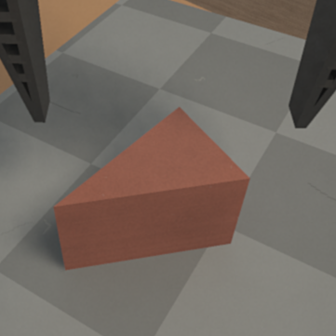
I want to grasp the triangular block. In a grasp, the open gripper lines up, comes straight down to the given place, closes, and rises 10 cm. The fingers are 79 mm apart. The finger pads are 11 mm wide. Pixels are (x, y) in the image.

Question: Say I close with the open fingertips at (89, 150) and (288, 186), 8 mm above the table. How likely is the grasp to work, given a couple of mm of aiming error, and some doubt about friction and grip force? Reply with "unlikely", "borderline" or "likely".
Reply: borderline
